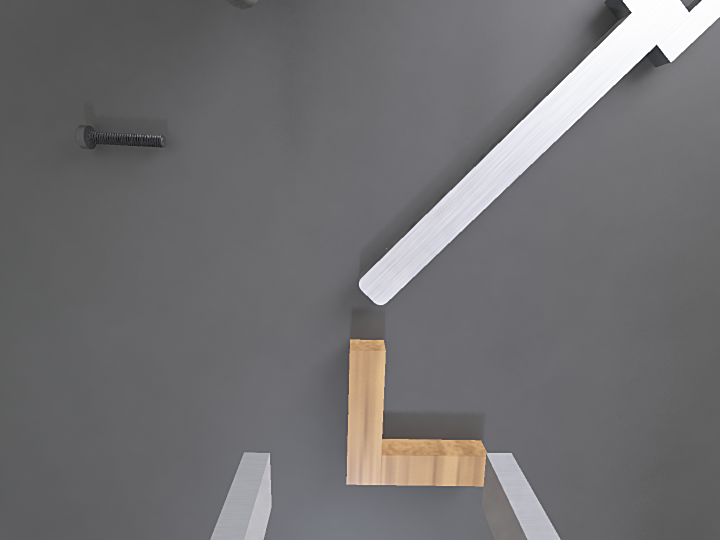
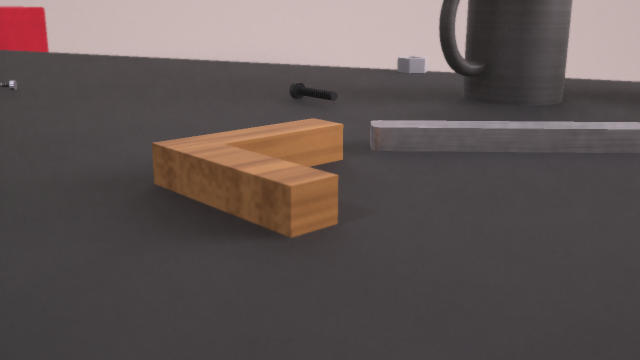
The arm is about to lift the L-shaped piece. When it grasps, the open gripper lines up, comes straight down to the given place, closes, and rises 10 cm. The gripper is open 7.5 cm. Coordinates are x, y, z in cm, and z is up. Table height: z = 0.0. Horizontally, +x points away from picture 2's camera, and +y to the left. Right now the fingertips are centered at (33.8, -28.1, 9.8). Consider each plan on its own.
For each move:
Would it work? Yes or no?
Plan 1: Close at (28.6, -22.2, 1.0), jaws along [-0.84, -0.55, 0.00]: No
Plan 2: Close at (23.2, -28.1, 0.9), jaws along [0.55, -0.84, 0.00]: No
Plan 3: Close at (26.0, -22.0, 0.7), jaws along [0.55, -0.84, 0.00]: No
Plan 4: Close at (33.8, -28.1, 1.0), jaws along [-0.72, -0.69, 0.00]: Yes
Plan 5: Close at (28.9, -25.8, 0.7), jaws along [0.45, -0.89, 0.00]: Yes
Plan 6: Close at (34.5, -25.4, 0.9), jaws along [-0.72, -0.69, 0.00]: Yes
